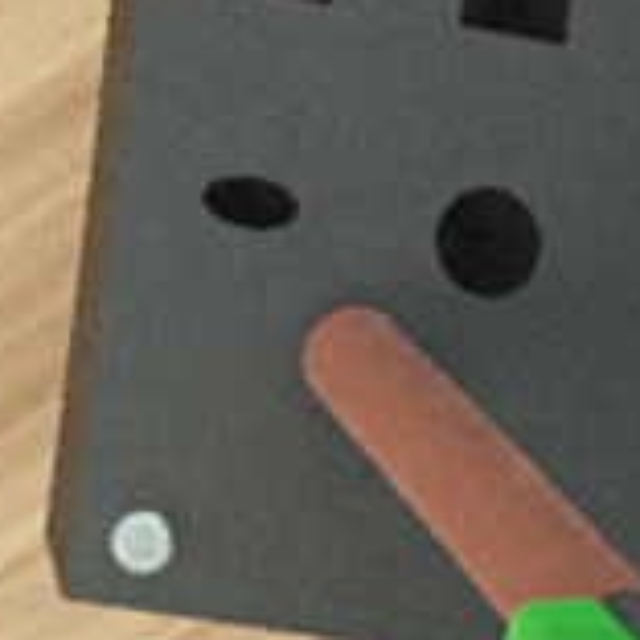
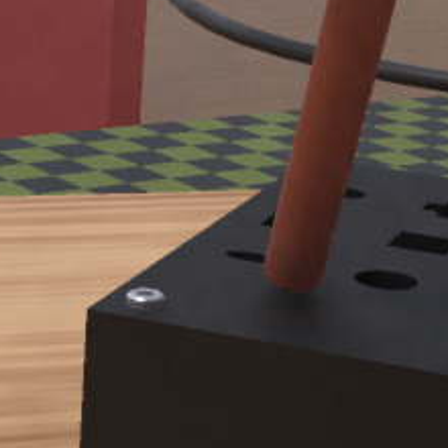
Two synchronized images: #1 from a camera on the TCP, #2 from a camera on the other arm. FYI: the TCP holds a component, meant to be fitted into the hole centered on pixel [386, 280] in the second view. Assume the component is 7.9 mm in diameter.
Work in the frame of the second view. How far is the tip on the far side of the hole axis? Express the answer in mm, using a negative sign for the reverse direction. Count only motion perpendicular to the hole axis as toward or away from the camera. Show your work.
The second view: tip at x=291, y=278, hole at x=386, y=280
The first view: tip at x=347, y=351, hole at x=488, y=242
Let g be the gap along the axis, d the offset away from the second view's camera, and s the offset to the right in the second view
s ≈ -12.5 mm
In the second view it looks -1.0 mm out along the axis: 0.96 g + 0.29 d + 0.01 s = -1.0
In the first view it looks 8.1 mm across the axis (down is positive): -1.0 d - 0.08 s = 8.1
Solving: g = 1.2 mm, d = -7.1 mm
Answer: -7.1
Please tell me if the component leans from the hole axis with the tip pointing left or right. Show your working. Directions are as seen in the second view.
Tip at x=291, y=278
30 mm back along its center line: x=340, y=85
If it were straight, that would be at x=310, y=51
The difference has a component of 33.9 px right
At about 8.09 px/mm, that's 33.9 / 8.09 = 4.2 mm
Its tail end leans asin(4.2 / 30) = 8° that way, so its tip points left
Answer: Left
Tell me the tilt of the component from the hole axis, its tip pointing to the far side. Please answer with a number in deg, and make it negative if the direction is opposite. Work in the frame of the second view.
+19
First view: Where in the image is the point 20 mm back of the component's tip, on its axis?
x=443, y=455
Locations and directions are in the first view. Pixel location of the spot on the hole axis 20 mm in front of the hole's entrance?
x=557, y=242
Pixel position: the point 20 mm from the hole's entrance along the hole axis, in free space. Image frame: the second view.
x=400, y=134
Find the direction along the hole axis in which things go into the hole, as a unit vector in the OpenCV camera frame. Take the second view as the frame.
[-0.09, 0.95, 0.31]
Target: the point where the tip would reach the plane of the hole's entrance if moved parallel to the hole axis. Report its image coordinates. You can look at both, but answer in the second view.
x=290, y=286
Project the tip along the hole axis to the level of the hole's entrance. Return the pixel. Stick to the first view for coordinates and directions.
x=344, y=350
